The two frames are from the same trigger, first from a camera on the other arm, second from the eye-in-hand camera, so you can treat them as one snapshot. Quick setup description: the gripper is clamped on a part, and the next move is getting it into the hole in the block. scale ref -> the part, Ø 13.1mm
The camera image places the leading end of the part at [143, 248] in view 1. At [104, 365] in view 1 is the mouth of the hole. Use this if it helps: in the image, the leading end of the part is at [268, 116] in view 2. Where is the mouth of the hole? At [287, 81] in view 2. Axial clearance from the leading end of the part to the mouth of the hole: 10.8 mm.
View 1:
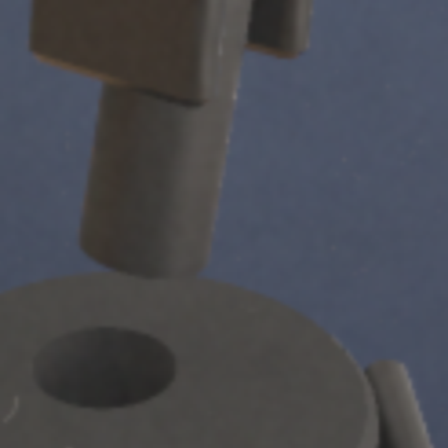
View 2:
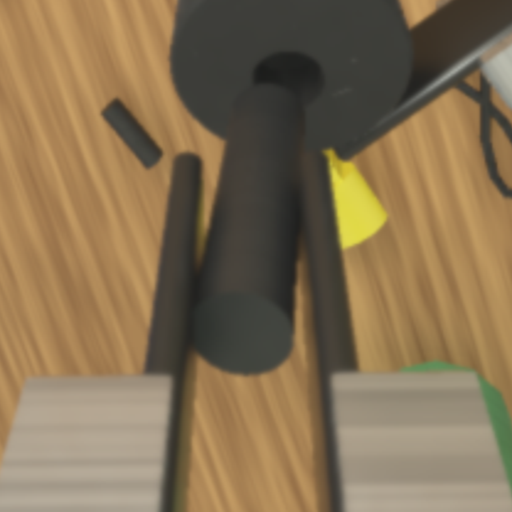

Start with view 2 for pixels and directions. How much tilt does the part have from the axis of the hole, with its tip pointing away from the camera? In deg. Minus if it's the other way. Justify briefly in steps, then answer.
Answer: Tip at [268, 116]
30 mm back along its center line: [250, 258]
If it were straight, that would be at [273, 276]
The difference has a component of 17.3 px toward the camera
At about 5.14 px/mm, that's 17.3 / 5.14 = 3.4 mm
Its tail end leans asin(3.4 / 30) = 7° that way, so its tip points away from the camera
=> +7
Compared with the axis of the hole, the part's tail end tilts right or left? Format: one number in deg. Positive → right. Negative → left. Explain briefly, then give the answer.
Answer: Tip at [268, 116]
30 mm back along its center line: [250, 258]
If it were straight, that would be at [273, 276]
The difference has a component of 21.9 px left
At about 7.28 px/mm, that's 21.9 / 7.28 = 3.0 mm
Its tail end leans asin(3.0 / 30) = 6° that way, so its tip points right
=> -6
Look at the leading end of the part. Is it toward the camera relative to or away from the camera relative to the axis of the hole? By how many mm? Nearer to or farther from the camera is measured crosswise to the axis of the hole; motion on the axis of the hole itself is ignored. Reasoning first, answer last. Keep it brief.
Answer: View 2: tip at [268, 116], hole at [287, 81]
View 1: tip at [143, 248], hole at [104, 365]
Let g be the gap along the axis, d the offset away from view 2's camera, and s the offset to the right in view 2
s ≈ -3.9 mm
In view 2 it looks 5.5 mm out along the axis: 0.66 g + 0.75 d + 0.02 s = 5.5
In view 1 it looks 3.8 mm across the axis (right is positive): -0.84 d - 0.54 s = 3.8
Solving: g = 10.7 mm, d = -2.0 mm
=> Toward, 2.0 mm
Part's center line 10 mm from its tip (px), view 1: [159, 149]
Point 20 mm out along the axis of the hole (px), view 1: [105, 166]
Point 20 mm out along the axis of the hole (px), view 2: [293, 165]
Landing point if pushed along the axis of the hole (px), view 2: [266, 74]
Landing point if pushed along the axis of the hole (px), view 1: [142, 352]
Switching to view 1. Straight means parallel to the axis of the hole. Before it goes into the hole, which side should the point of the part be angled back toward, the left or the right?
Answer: It should be angled back toward the right.
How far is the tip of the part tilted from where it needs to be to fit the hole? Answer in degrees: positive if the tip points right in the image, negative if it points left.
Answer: -8°
